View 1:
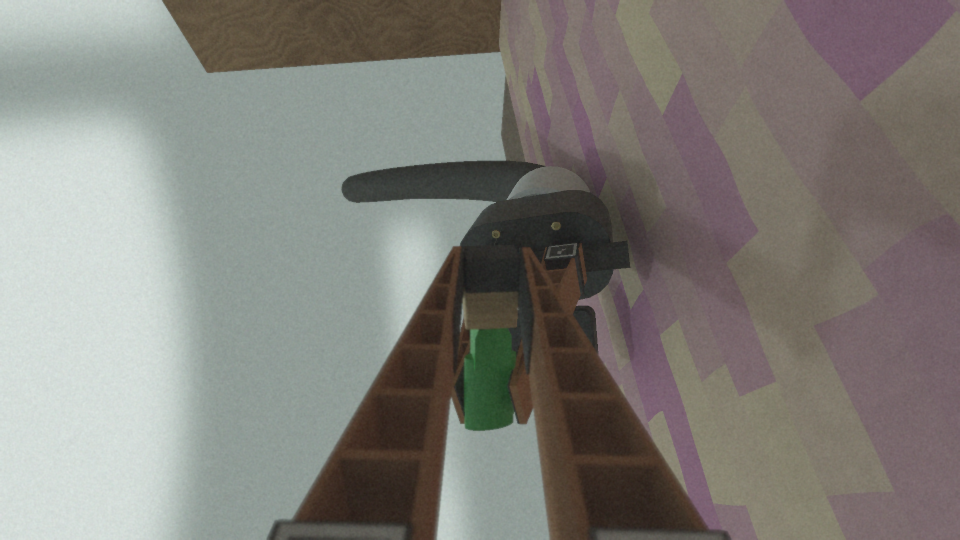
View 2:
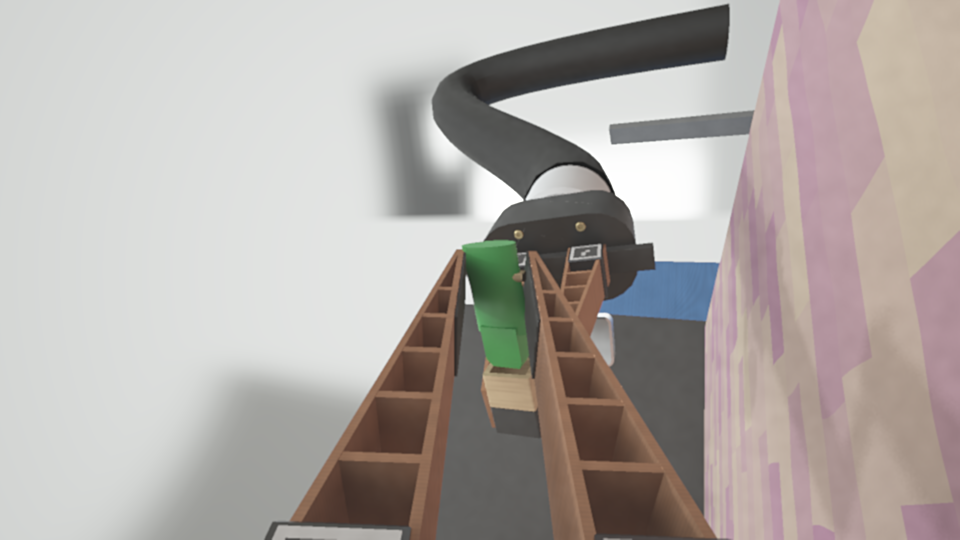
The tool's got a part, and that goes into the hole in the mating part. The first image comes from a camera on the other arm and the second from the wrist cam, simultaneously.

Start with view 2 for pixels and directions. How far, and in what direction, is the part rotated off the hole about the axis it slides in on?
5.2 degrees clockwise
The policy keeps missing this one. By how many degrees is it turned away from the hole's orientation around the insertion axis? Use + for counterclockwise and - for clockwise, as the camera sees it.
-5.2°
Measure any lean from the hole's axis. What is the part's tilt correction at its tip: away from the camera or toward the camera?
The tip needs 2.2° away from the camera.
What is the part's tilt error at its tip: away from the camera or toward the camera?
The tip is off by 2.2° toward the camera.
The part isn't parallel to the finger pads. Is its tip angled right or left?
Right
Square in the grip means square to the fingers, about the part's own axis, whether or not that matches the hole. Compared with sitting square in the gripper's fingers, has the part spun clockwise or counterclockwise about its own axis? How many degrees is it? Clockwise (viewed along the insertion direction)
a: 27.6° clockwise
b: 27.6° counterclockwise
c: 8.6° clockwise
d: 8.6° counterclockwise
a
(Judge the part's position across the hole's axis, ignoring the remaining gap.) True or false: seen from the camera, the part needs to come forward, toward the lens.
False
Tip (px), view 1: [490, 324]
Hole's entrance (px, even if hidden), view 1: [489, 319]
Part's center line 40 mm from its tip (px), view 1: [489, 422]
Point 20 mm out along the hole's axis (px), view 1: [488, 370]
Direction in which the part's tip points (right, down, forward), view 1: [0.01, -0.94, -0.34]
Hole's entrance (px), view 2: [510, 366]
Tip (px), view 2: [510, 362]
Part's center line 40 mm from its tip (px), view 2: [487, 247]
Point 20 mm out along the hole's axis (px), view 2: [499, 313]
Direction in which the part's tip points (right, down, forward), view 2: [0.19, 0.93, 0.30]
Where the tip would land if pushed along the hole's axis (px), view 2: [511, 369]
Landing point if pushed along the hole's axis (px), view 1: [491, 317]
